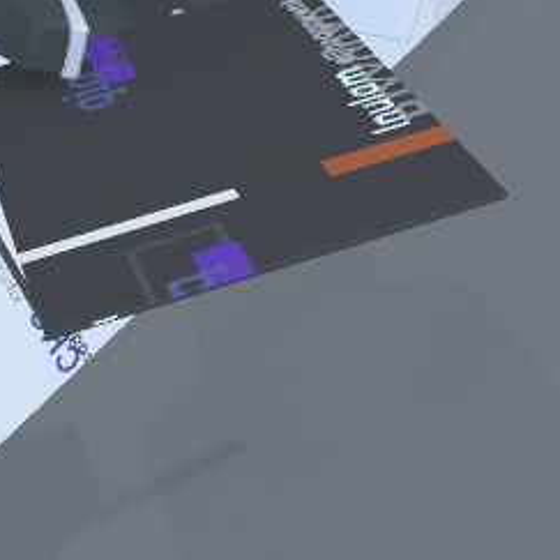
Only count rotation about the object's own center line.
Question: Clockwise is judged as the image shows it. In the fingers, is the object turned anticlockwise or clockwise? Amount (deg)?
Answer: Anticlockwise, 26.7°
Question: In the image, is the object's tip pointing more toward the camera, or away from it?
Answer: Toward
